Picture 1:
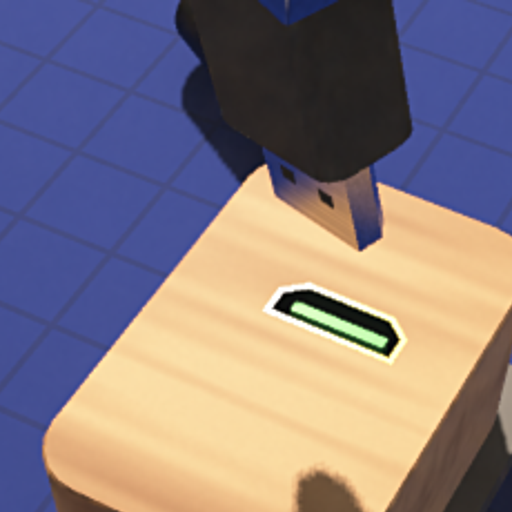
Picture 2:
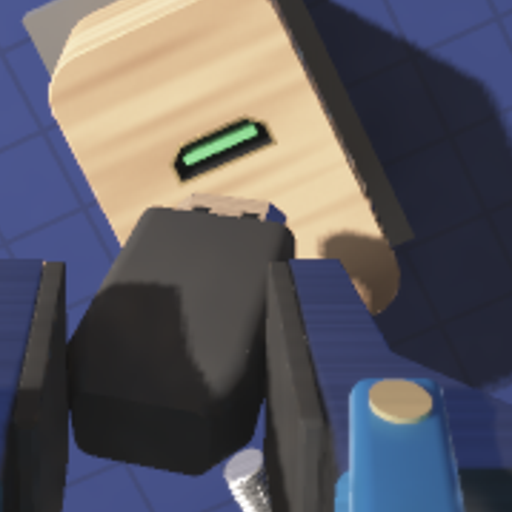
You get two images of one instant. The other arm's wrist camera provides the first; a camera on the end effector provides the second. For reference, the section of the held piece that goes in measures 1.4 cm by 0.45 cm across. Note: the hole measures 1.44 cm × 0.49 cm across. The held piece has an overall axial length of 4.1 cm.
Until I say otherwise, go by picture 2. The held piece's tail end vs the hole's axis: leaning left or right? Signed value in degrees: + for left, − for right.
15
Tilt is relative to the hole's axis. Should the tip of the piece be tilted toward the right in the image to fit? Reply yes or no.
no
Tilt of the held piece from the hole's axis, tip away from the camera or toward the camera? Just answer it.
toward
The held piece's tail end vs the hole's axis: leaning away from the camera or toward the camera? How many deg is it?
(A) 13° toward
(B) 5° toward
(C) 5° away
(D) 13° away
C
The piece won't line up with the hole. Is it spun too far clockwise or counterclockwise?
It's spun 26° too far clockwise.
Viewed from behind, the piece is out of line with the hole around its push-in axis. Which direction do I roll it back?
Counterclockwise
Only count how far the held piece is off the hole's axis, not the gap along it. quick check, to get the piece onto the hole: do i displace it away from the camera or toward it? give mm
toward the camera, 2.4 mm
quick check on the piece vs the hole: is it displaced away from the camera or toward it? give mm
away from the camera, 2.4 mm
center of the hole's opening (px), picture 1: (339,319)
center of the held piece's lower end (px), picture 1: (334,213)
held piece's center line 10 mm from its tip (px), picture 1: (313,117)
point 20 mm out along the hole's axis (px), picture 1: (349,167)
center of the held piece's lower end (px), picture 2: (232,211)
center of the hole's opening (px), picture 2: (220,147)
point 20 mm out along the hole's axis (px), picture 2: (224,205)
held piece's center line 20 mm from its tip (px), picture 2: (195,302)
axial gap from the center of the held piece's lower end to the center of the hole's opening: 16.5 mm
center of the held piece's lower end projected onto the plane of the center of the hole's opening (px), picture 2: (228,163)
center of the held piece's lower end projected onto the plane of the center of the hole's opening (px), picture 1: (328,335)
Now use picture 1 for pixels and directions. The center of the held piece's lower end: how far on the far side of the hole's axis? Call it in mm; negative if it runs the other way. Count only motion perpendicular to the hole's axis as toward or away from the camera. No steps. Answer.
-2.4
